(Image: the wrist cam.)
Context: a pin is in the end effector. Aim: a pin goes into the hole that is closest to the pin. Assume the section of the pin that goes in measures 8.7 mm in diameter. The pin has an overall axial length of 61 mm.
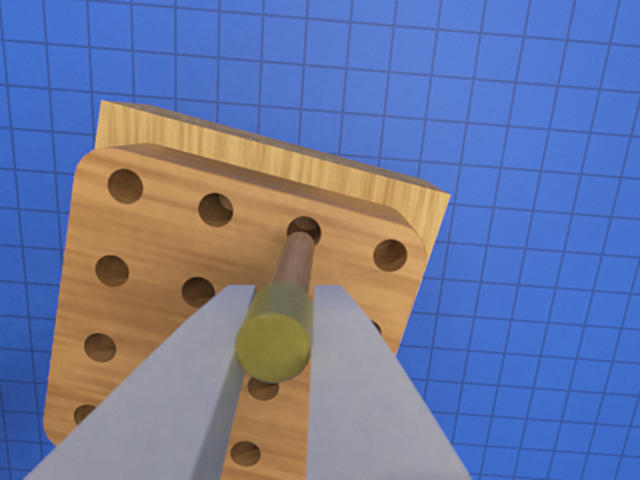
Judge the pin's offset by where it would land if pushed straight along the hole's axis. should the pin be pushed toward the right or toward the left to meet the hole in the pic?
toward the right

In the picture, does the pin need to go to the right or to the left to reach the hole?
It needs to go to the right.

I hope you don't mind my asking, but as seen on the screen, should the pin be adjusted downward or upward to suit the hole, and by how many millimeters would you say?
Upward, 0.9 mm

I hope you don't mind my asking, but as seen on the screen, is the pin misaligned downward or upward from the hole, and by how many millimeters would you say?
Downward, 0.9 mm
